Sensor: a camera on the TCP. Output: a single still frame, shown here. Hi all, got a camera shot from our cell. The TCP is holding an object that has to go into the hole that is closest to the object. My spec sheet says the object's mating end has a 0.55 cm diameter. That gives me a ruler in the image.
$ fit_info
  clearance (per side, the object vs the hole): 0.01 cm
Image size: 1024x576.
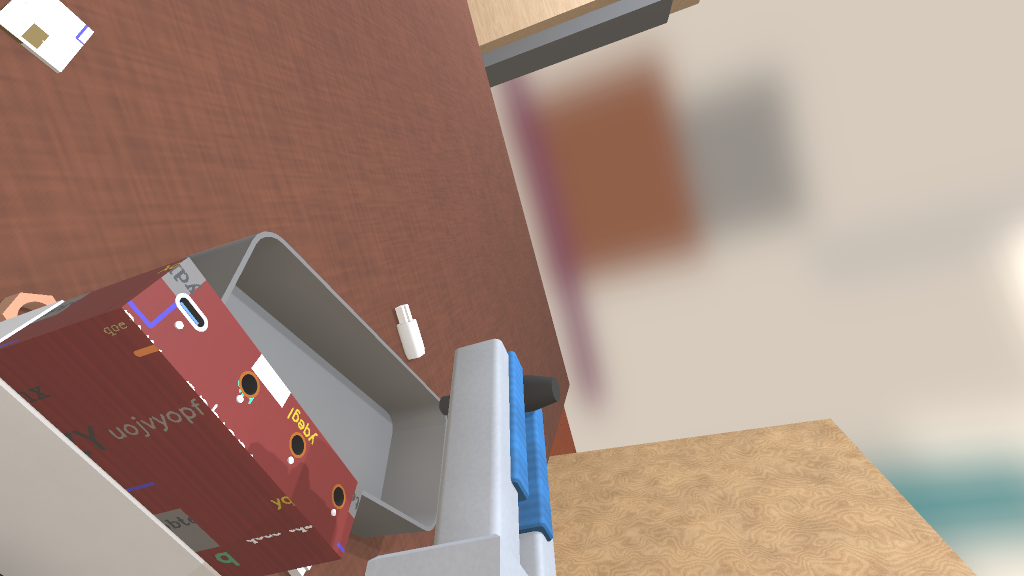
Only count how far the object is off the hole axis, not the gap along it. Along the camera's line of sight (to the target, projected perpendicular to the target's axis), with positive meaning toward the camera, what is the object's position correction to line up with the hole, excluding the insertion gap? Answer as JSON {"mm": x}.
{"mm": 2.7}
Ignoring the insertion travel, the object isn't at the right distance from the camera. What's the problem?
It's too far from the camera.
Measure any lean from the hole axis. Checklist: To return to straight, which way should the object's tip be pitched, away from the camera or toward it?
The tip should be pitched 11° toward the camera.
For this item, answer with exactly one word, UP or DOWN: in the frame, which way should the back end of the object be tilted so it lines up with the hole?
UP
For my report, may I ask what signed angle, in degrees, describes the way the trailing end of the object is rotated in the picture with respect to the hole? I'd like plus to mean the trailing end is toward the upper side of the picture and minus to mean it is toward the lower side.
-6°
